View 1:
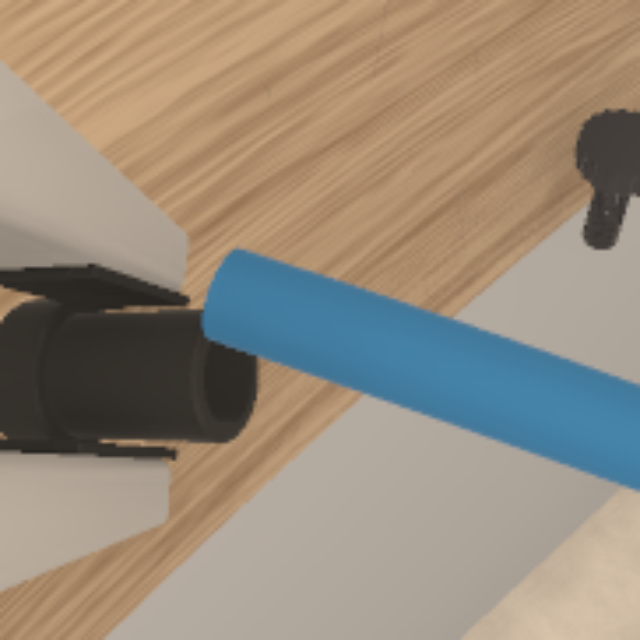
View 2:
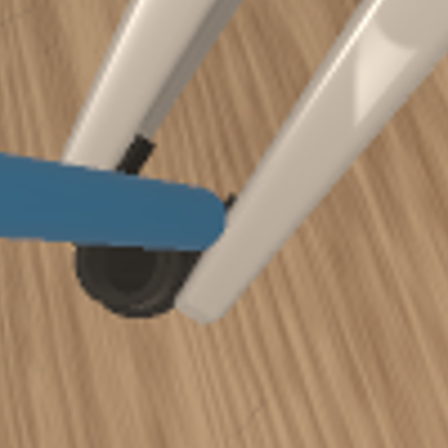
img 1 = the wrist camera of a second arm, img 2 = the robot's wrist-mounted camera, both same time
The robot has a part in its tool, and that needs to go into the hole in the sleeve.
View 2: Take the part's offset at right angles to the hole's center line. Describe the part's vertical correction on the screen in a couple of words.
Move it down
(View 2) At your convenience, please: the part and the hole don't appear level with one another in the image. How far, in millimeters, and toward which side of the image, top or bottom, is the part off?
Toward the top, 4.9 mm
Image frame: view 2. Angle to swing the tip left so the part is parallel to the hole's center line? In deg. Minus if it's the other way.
19.7
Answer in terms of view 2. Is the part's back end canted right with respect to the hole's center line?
no
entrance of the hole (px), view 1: [229, 376]
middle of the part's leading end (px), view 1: [225, 294]
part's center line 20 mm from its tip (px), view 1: [450, 371]
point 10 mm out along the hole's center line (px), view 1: [327, 378]
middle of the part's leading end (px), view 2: [197, 218]
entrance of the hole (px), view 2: [120, 260]
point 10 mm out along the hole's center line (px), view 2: [109, 257]
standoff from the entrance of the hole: 4.5 mm
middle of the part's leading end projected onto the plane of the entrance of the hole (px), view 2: [199, 221]
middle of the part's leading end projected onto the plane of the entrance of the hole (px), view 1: [180, 295]
